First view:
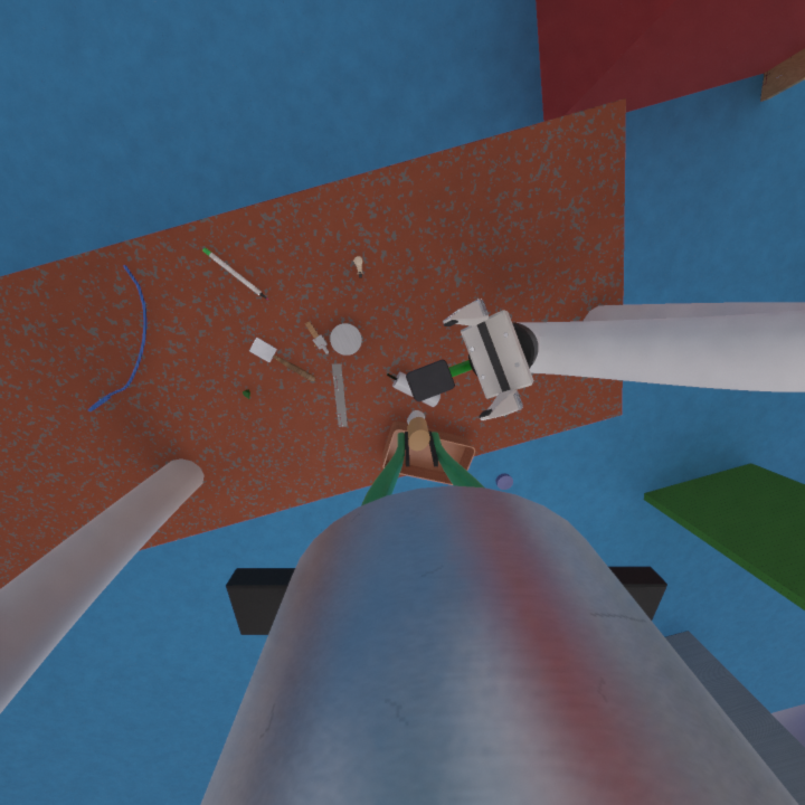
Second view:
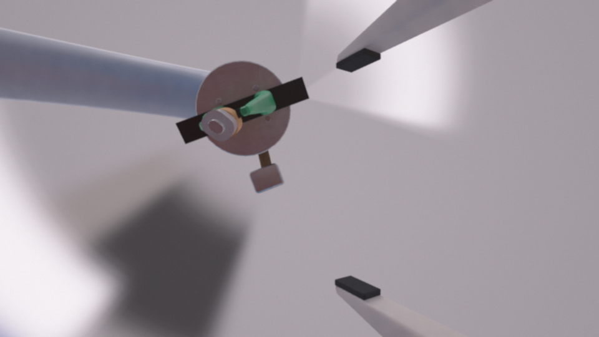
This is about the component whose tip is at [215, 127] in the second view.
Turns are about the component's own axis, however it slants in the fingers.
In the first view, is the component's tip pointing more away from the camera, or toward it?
Away

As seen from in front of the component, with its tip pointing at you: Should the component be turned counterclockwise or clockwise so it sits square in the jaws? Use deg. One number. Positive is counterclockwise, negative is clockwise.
-31

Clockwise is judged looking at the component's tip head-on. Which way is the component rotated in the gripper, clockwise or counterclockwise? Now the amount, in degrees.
Counterclockwise, 31 deg
